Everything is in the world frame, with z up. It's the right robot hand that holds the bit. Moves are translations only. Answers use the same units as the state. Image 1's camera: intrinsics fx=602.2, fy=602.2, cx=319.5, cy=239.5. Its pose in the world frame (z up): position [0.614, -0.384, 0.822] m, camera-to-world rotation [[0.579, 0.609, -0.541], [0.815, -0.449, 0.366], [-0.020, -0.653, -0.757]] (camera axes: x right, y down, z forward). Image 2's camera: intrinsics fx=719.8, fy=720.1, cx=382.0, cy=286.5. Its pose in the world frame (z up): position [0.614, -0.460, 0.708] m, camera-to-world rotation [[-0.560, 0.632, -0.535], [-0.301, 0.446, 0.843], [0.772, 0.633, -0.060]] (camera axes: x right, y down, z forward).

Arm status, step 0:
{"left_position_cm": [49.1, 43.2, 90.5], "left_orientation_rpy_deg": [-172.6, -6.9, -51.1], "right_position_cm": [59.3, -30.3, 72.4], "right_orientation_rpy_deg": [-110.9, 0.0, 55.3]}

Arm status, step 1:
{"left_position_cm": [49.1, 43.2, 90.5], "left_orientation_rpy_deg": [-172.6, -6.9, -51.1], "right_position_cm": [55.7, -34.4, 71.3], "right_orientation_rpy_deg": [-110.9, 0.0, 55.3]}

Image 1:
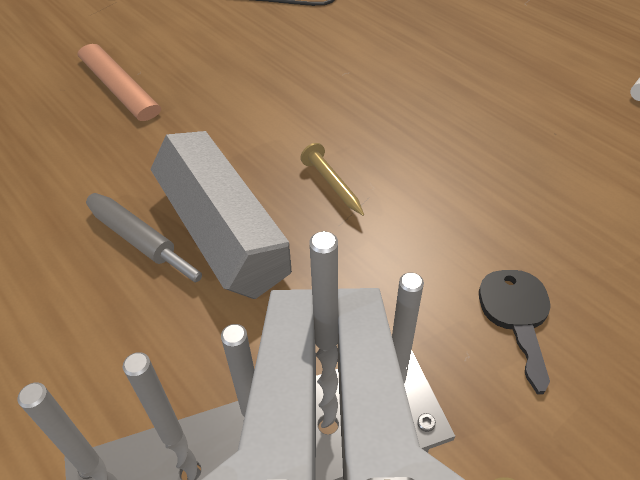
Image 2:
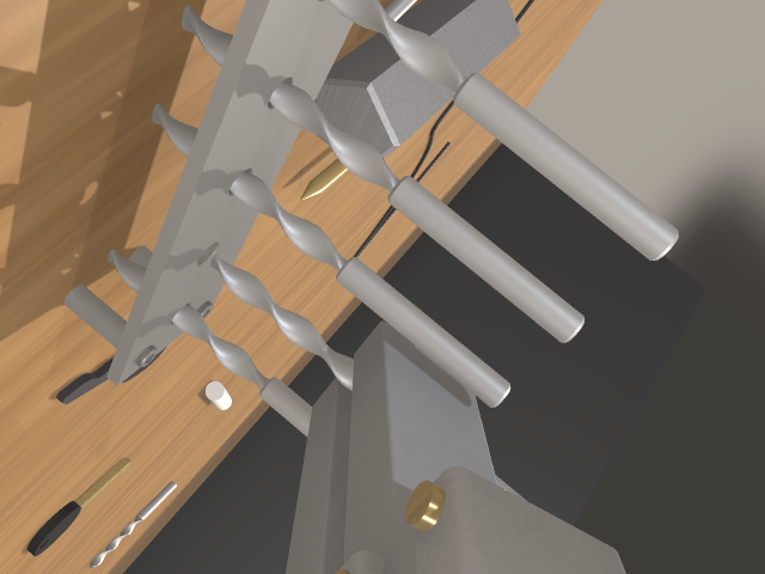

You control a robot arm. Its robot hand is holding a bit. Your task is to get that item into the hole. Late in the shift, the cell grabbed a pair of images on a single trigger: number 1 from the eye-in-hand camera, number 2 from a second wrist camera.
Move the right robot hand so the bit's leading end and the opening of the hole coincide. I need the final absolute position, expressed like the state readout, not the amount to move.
[55.7, -34.4, 71.1]

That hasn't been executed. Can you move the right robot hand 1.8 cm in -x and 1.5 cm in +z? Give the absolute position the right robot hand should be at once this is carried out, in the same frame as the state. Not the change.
[53.9, -34.4, 72.8]
